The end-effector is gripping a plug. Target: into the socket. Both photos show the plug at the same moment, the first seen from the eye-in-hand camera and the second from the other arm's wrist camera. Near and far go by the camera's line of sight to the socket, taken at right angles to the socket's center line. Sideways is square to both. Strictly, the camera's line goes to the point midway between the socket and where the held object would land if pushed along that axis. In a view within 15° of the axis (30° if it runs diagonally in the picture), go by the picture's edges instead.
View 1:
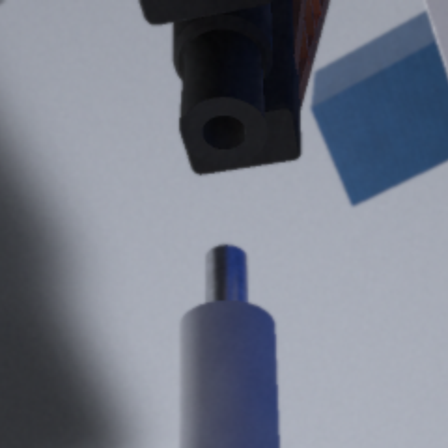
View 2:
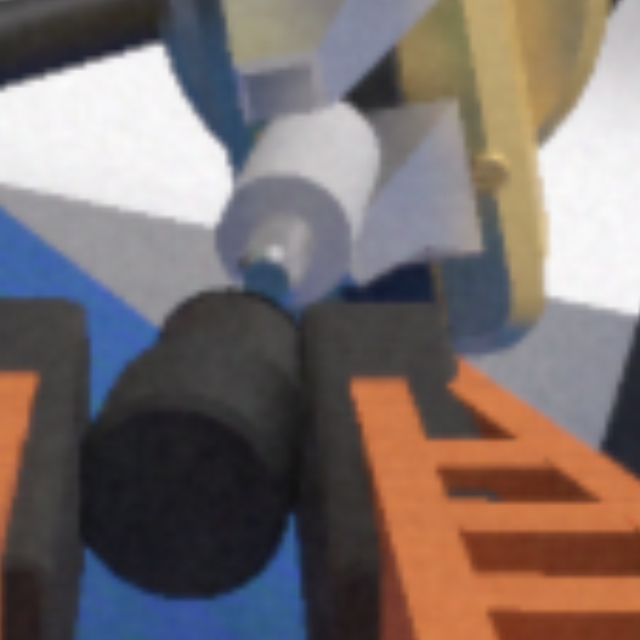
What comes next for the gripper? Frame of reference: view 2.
It's lined up and straight, so push it straight in.
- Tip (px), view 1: (226, 253)
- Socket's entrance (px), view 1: (224, 132)
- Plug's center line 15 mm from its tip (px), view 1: (228, 355)
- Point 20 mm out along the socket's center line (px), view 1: (226, 257)
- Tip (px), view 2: (266, 280)
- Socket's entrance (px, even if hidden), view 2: (232, 365)
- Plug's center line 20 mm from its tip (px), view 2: (295, 210)
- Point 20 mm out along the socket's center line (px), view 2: (267, 278)
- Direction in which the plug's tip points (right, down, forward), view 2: [-0.18, 0.28, -0.94]
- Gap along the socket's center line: 19.4 mm
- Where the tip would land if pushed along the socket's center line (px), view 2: (232, 365)
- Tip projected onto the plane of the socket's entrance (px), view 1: (224, 132)

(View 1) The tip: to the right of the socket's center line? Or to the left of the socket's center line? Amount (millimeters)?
0.0 mm
